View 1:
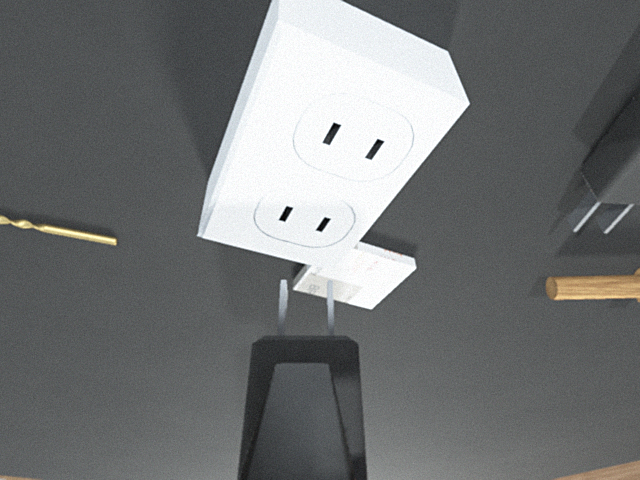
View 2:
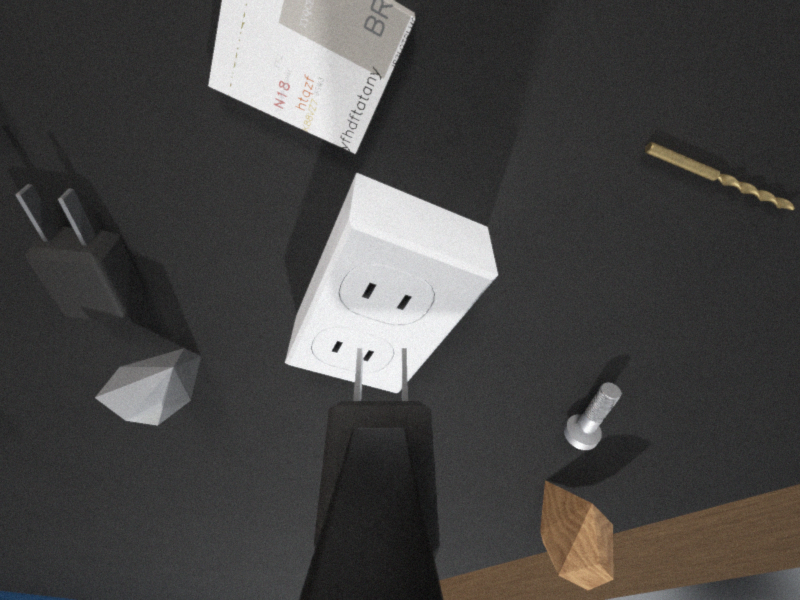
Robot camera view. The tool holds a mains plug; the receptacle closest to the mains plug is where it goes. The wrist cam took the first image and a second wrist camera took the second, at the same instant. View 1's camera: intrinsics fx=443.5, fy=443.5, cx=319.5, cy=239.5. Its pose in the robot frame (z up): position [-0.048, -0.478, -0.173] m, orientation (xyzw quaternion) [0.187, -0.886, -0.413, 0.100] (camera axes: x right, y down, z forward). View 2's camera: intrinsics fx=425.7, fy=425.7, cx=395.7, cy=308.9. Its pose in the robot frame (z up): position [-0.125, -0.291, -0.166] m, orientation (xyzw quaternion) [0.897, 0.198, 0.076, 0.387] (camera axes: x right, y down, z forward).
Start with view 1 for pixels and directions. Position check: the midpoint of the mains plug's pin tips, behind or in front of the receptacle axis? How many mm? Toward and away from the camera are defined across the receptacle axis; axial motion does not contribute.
Behind, 0.9 mm

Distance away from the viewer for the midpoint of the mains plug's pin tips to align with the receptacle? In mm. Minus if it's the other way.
-0.9

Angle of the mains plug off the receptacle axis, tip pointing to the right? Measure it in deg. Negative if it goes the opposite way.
1

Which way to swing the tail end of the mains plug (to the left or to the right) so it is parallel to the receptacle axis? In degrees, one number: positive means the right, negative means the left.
1

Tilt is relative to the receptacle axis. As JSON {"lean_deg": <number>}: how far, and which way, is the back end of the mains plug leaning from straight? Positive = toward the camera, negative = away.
{"lean_deg": 2}

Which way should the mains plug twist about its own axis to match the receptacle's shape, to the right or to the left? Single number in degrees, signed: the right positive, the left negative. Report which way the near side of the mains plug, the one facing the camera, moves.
24

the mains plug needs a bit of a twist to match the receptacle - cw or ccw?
cw
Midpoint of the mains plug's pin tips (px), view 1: (307, 286)
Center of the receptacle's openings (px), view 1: (304, 219)
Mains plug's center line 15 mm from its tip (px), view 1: (306, 333)
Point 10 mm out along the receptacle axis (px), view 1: (304, 244)
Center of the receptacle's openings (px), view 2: (386, 296)
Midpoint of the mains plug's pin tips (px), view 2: (382, 353)
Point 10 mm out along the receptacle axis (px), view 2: (385, 319)
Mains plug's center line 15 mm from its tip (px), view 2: (381, 399)
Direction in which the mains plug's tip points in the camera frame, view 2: [0.00, -0.75, 0.66]
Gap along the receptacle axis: 24.4 mm
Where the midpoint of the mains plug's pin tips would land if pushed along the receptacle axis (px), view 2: (385, 294)
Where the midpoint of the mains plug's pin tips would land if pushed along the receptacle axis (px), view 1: (306, 221)

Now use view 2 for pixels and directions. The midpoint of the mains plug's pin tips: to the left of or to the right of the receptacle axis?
Left

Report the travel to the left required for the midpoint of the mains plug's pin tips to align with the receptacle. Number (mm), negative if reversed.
-0.6

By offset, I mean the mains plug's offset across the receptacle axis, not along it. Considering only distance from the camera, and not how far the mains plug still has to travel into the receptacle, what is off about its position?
It is too close to the camera

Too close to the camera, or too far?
Too close.
